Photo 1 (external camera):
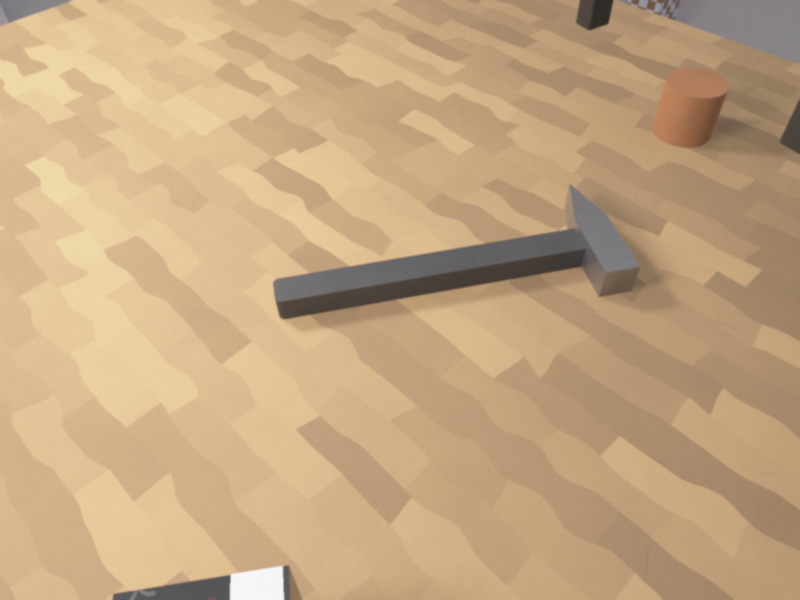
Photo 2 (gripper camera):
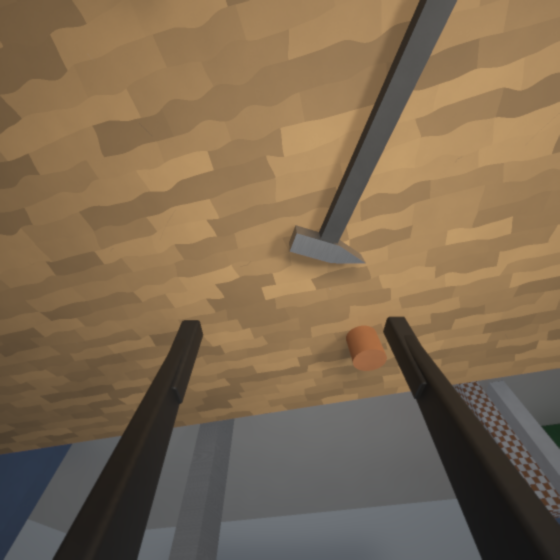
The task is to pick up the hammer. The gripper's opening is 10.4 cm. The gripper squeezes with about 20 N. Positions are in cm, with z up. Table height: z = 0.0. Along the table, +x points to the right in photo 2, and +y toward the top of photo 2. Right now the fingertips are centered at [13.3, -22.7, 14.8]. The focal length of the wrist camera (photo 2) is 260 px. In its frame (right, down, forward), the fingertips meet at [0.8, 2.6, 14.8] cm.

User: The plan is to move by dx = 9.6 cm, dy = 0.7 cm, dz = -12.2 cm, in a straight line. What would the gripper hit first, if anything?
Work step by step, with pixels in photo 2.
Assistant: Path of the gripper's tip: [293, 326] to [388, 227]
Height above the table: 14.8 cm to 2.7 cm
Nothing is in the way.
Answer: Nothing

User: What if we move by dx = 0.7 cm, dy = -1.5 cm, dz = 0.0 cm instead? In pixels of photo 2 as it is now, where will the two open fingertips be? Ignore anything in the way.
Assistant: [217, 345] and [390, 342]

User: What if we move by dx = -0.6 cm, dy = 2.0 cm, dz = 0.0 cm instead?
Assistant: [183, 300] and [380, 297]

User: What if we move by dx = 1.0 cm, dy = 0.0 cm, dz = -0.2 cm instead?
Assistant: [220, 324] and [400, 321]

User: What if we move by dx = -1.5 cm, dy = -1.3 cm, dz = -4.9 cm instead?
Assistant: [200, 294] and [338, 291]
